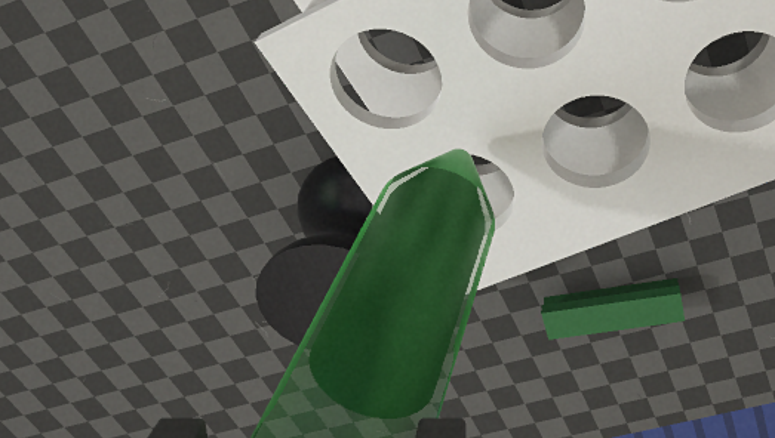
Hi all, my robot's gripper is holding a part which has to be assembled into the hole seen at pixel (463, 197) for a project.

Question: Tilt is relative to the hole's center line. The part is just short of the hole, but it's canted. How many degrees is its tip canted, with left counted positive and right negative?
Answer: -7°
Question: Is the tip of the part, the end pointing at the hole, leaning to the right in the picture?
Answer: Yes
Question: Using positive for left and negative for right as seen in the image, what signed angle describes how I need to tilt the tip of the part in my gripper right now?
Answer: 7°
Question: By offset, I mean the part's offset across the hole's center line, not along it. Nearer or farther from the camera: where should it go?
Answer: farther
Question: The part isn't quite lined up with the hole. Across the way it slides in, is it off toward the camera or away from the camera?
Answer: toward
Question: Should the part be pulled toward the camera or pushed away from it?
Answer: pushed
